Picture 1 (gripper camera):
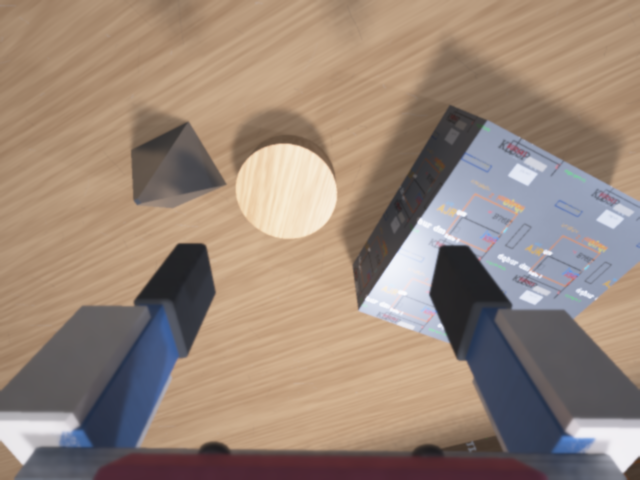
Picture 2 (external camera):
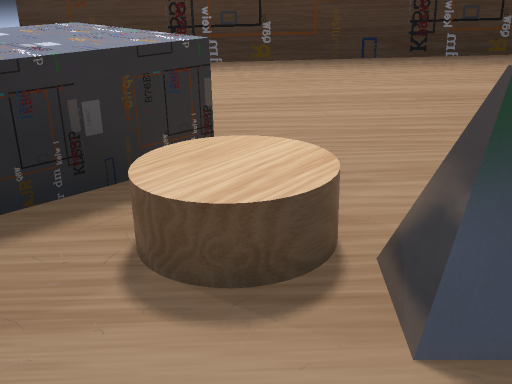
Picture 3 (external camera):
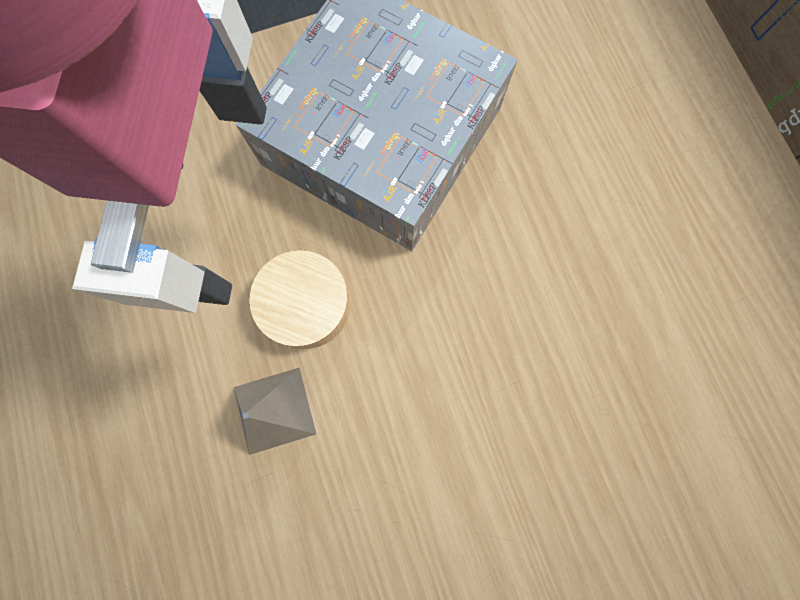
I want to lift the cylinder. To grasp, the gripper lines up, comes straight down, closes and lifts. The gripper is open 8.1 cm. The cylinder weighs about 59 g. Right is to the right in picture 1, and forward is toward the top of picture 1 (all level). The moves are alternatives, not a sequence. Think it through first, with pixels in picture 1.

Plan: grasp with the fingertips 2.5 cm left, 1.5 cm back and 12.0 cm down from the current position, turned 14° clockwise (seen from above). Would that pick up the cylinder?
Open fingertips: (230, 176) and (342, 202)
Their height above the table: 1.6 cm
Way in: clear.
The fingers overlap it by 1.0 cm from their tips.
Width at the pads: 6.7 cm
Once gripped, the pads press on it head-on.
Weight: about 59 g
Center of mass: (288, 187), 0.0 cm horizontally from the middle of where it's gripped
The pads can hold that.
Answer: Yes

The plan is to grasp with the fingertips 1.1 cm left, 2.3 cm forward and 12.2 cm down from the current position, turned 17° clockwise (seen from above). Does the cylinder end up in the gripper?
Open fingertips: (245, 114) and (363, 152)
Their height above the table: 1.3 cm
Way in: clear.
The fingers overlap it by 1.3 cm from their tips.
They only catch its edge, so the first finger pushes it aside.
Answer: No

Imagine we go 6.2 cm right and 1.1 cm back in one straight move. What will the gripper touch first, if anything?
Path of the gripper's tip: (322, 270) to (485, 294)
Height above the table: 13.6 cm to 13.6 cm
Nothing is in the way.
Answer: Nothing

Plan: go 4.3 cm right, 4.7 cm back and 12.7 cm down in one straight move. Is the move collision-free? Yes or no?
Path of the gripper's tip: (322, 270) to (378, 224)
Height above the table: 13.6 cm to 0.9 cm
After 8.8 cm, a finger hits the box at (431, 251).
Answer: No

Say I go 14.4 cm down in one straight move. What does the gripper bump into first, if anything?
Path of the gripper's tip: (322, 270) to (323, 159)
Height above the table: 13.6 cm to -0.8 cm
After 10.9 cm, a finger hits the cylinder at (261, 189).
Answer: The cylinder

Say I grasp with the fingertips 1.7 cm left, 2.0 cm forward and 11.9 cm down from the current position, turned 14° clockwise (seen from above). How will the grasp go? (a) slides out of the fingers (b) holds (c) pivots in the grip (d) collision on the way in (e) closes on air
Open fingertips: (235, 122) and (356, 154)
Their height above the table: 1.7 cm
Way in: clear.
The fingers overlap it by 1.0 cm from their tips.
They meet a corner or a slope.
That's too steep for friction to hold.
Answer: a

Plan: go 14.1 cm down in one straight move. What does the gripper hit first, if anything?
Path of the gripper's tip: (322, 270) to (323, 160)
Height above the table: 13.6 cm to -0.5 cm
After 10.9 cm, a finger hits the cylinder at (261, 189).
Answer: The cylinder

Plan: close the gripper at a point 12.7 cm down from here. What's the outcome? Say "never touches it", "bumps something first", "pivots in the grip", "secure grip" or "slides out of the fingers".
Open fingertips: (265, 165) and (380, 166)
Their height above the table: 0.9 cm
Way in: a finger hits the cylinder at (261, 189).
Answer: bumps something first
